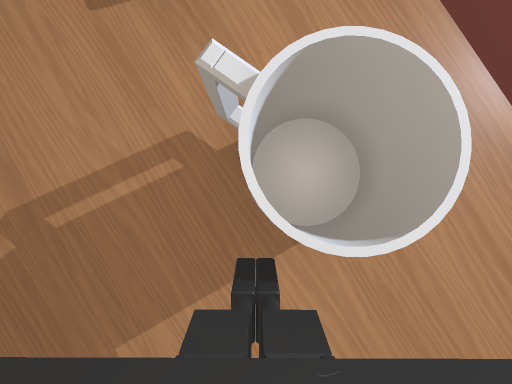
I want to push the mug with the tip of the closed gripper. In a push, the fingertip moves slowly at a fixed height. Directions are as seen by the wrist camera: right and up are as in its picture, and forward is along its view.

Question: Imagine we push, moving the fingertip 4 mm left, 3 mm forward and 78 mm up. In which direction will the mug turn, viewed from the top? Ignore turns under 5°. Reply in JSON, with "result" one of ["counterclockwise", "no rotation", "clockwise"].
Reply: {"result": "clockwise"}

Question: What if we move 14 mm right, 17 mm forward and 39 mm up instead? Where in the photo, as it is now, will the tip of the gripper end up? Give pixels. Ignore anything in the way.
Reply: (281, 195)

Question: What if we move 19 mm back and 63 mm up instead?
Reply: (255, 138)

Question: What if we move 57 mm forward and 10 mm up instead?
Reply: (255, 238)

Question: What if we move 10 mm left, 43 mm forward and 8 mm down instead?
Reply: (240, 270)

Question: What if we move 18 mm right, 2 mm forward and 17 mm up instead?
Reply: (292, 241)

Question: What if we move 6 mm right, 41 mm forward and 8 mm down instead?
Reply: (264, 271)

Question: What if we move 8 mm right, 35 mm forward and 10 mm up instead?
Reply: (269, 243)
